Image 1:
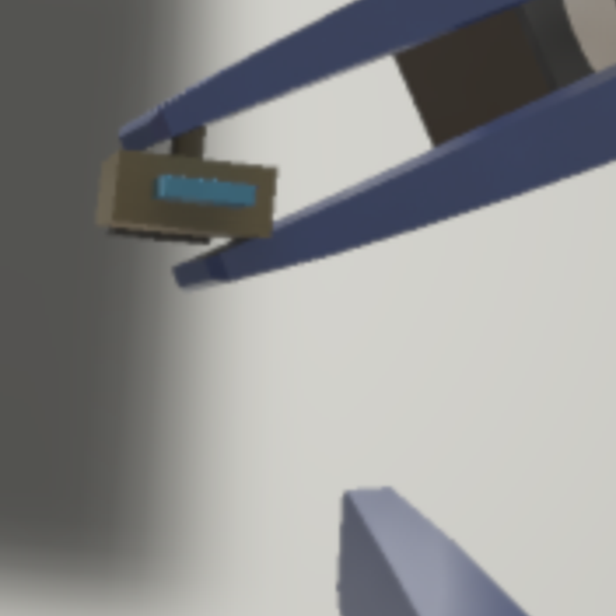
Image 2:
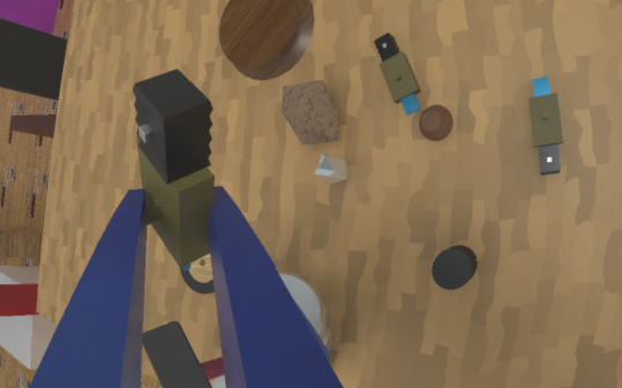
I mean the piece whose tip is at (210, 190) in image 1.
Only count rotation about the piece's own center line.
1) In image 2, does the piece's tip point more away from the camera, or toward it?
away

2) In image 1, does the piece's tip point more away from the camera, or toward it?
toward

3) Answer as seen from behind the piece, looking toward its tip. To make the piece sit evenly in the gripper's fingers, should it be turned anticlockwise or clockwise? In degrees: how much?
clockwise, 28°

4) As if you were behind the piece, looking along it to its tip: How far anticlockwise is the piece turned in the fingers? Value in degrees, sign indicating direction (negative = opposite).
28

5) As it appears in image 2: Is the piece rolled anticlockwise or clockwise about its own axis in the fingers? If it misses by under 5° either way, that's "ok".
anticlockwise
